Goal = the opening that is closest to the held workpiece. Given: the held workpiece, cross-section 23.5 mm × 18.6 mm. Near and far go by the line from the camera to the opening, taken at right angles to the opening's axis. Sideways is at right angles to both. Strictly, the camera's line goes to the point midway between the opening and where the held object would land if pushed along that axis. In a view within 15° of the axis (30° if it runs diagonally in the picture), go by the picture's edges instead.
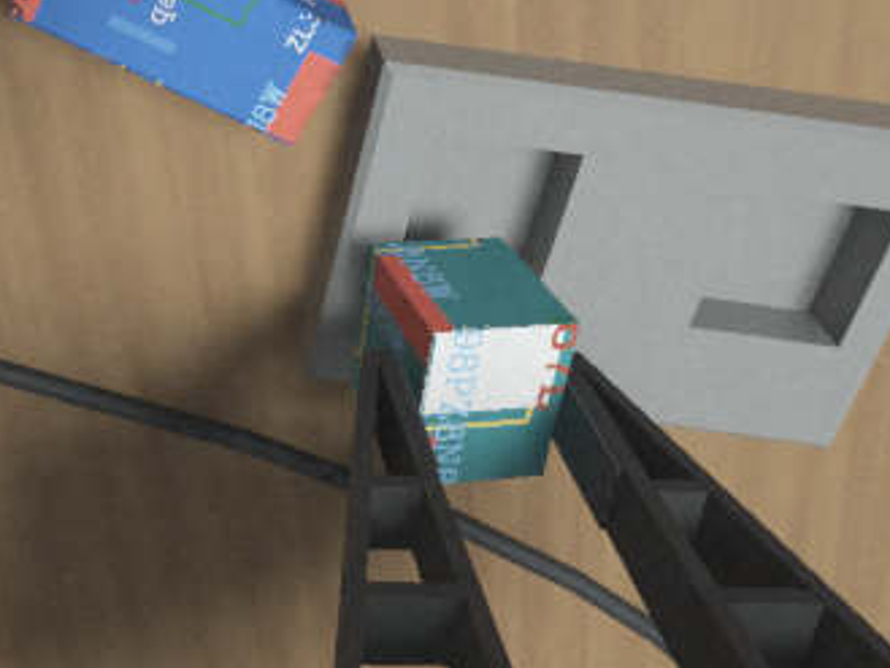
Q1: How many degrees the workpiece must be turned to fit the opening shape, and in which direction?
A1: 6° clockwise
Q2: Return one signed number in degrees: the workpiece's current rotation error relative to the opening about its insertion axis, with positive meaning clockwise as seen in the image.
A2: -6
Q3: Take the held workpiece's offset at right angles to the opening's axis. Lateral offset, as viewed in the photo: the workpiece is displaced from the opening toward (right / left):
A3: Left
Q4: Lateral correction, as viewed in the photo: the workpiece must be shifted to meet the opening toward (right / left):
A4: Right
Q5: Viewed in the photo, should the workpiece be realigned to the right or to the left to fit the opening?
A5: Right
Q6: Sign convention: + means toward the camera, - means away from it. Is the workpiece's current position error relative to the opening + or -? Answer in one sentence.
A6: The error is -.
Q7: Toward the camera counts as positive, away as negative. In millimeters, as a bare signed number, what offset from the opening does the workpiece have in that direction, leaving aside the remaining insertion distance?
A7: -7
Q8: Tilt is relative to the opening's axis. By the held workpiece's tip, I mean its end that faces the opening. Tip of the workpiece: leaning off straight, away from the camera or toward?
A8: Toward
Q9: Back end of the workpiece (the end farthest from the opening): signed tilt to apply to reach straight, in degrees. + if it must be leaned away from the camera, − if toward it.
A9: -6°
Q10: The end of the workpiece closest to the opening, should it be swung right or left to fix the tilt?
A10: It should be swung right.
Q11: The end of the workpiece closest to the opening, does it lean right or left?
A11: It leans left.
